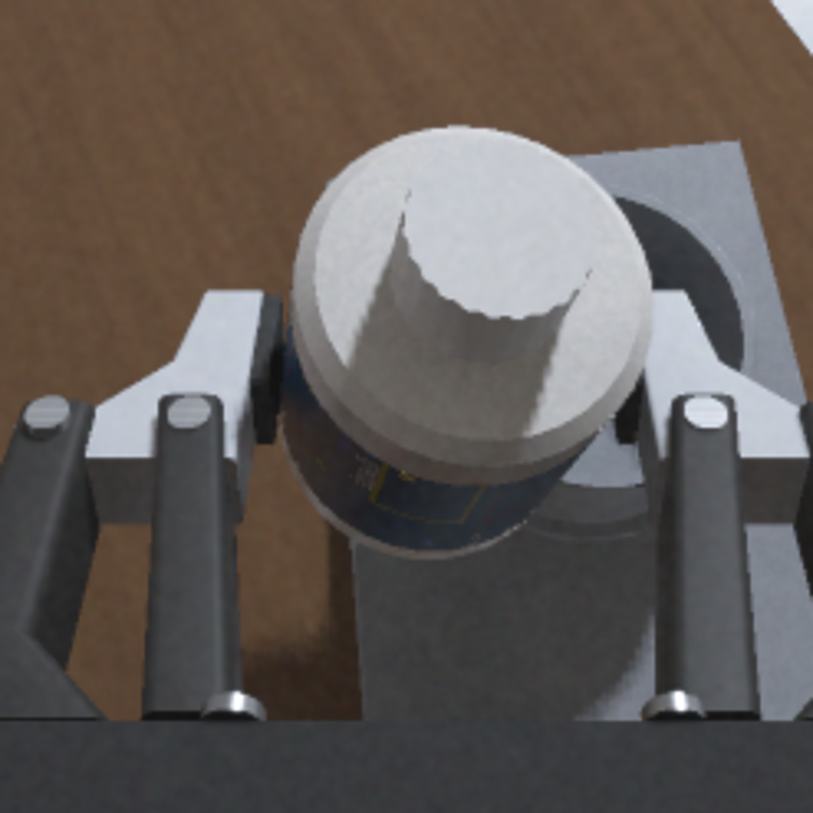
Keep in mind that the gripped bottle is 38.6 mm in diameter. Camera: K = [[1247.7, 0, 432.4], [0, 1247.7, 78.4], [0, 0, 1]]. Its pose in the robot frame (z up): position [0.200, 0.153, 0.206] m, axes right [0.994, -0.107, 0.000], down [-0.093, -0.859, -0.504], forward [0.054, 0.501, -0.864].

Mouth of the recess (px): (596, 326)
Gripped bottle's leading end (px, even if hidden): (422, 413)
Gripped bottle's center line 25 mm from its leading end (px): (450, 345)
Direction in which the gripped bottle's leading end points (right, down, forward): [-0.14, 0.54, 0.83]
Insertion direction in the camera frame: [0.00, 0.50, 0.86]
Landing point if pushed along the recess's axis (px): (422, 421)
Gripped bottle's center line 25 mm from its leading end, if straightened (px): (420, 354)

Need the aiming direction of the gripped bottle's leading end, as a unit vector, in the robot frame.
[-0.15, -0.03, -0.99]

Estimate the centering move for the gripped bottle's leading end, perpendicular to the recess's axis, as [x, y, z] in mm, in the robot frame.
[26.2, 10.8, 0.0]

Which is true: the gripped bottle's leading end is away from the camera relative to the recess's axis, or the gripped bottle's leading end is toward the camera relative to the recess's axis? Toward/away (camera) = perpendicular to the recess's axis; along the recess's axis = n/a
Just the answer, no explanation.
Toward

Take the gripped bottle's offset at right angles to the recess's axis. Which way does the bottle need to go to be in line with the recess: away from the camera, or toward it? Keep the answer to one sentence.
It needs to go away from the camera.

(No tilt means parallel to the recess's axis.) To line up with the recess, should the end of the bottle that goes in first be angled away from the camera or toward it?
away

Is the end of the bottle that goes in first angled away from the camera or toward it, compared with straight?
toward

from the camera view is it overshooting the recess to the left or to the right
to the left

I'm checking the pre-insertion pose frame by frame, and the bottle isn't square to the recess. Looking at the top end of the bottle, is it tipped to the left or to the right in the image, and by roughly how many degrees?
To the right, about 7°
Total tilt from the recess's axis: 9°
